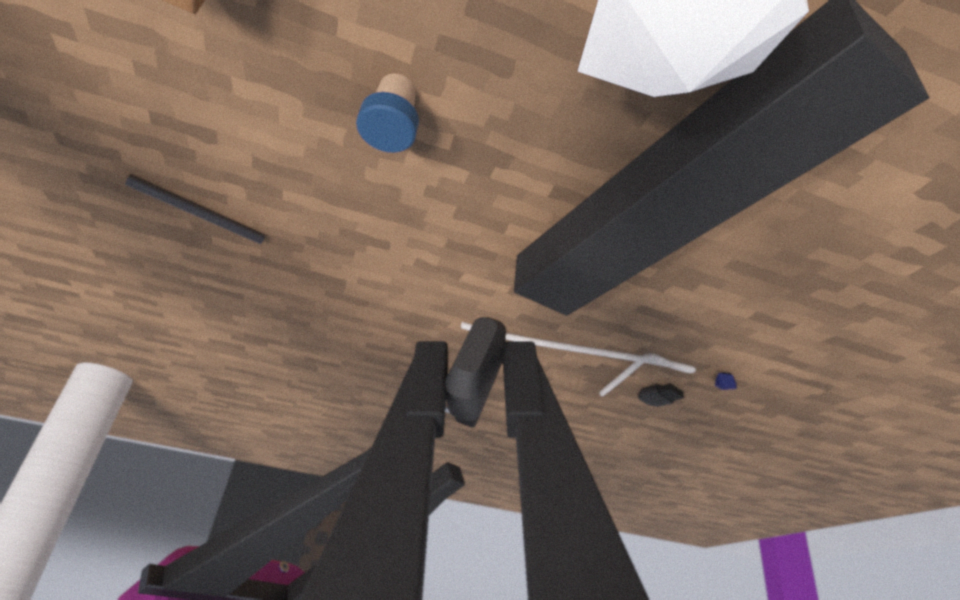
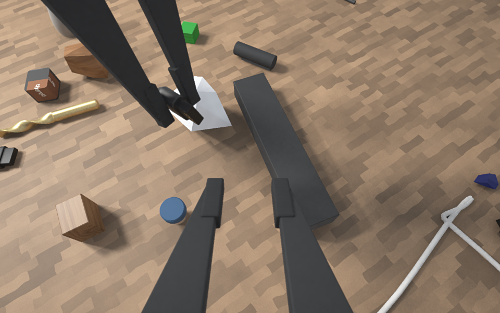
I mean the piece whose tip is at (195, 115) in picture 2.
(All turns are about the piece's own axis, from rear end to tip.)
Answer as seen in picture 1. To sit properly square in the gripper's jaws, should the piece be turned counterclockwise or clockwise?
counterclockwise

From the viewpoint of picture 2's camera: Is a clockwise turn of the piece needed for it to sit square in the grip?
yes
